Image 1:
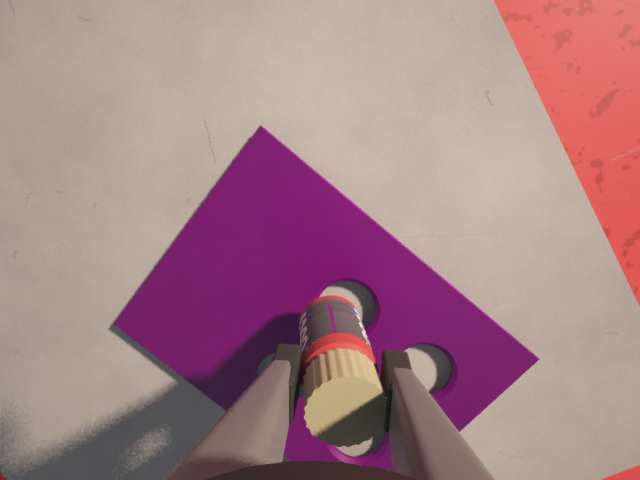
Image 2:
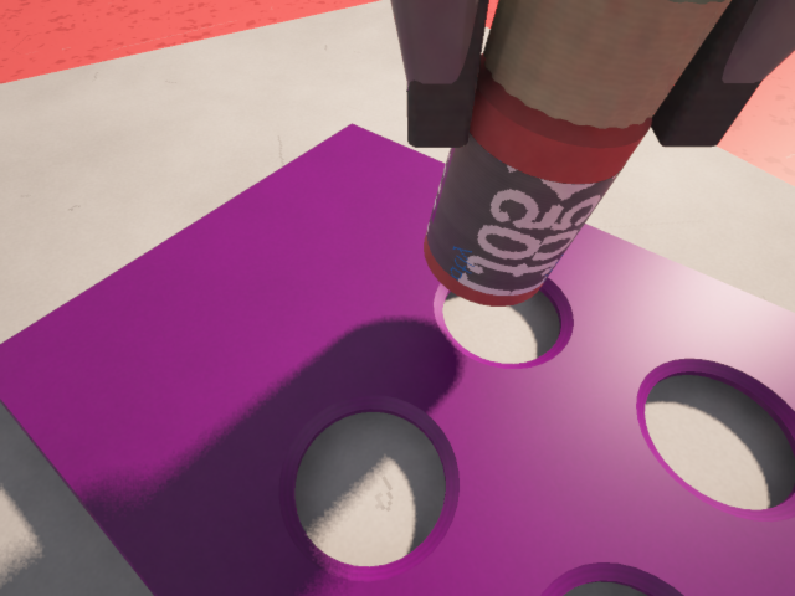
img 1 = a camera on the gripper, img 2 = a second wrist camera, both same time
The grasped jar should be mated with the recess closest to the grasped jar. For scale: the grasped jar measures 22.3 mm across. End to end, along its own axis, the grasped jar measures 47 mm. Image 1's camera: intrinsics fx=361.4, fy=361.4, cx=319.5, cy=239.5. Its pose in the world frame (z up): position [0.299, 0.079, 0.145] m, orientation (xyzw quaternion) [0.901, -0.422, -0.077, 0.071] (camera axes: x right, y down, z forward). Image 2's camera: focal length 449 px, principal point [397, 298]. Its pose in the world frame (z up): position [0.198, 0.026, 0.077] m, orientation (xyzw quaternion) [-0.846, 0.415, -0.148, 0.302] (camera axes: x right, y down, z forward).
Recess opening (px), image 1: [345, 310]
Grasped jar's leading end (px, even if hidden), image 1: [329, 320]
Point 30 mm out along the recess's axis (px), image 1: [344, 345]
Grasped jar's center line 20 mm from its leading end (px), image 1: [335, 350]
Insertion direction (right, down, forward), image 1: [0.08, -0.19, 0.98]
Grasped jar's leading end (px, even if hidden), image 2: [481, 261]
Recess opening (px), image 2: [502, 308]
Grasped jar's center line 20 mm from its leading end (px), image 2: [522, 174]
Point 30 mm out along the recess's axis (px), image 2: [538, 186]
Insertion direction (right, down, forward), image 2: [0.00, 0.63, 0.77]
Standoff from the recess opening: 13 mm
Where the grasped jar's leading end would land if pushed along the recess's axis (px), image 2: [472, 305]
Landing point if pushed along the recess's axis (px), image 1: [331, 307]
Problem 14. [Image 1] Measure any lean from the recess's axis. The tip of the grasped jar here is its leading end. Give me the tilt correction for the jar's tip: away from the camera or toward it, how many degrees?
Away from the camera, 4°
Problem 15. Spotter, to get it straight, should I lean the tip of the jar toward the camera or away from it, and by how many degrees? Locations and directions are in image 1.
Away from the camera, 4°
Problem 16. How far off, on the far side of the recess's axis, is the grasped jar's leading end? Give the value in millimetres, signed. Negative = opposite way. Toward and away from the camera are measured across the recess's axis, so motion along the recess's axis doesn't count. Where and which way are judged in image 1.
-1
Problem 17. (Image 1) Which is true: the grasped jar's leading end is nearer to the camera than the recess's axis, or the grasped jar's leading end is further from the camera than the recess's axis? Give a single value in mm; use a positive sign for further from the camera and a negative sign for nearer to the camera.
-1
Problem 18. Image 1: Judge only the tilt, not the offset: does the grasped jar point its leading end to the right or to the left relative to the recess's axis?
Left
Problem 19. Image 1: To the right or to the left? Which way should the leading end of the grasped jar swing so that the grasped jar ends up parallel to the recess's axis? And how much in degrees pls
8° right
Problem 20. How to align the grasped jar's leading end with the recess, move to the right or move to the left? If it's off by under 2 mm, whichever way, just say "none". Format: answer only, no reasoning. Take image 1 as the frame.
Right
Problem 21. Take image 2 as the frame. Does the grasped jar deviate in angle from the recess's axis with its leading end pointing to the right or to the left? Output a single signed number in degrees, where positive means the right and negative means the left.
-9
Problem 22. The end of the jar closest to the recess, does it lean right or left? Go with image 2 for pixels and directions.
It leans left.
